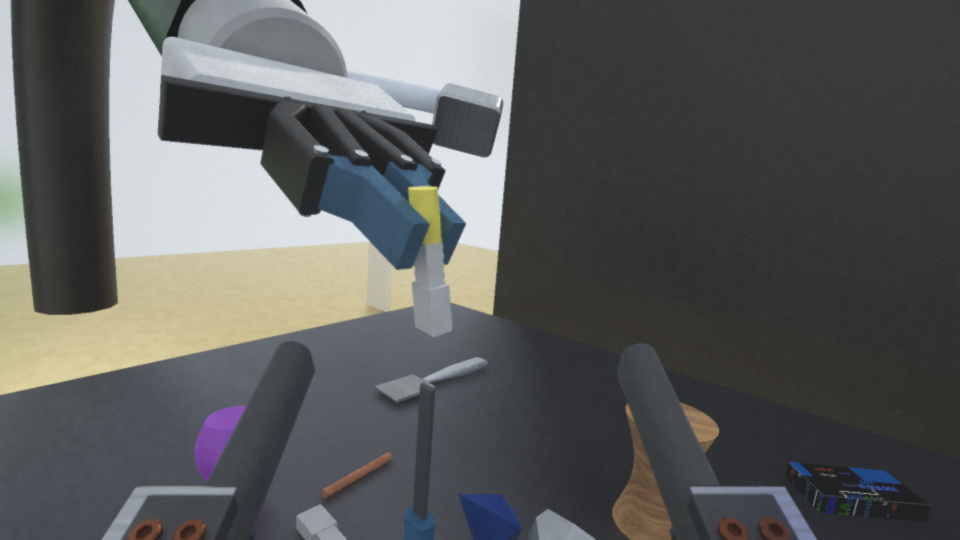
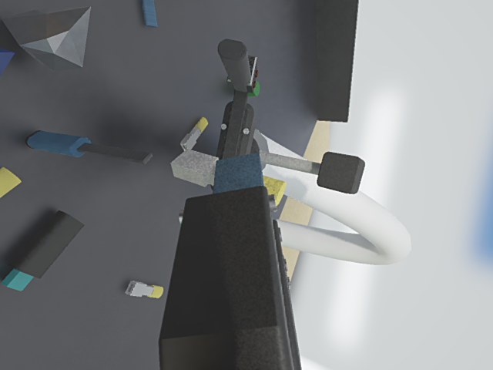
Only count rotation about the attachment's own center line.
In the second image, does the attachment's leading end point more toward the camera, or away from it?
Away
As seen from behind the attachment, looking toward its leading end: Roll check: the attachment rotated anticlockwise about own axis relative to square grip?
No
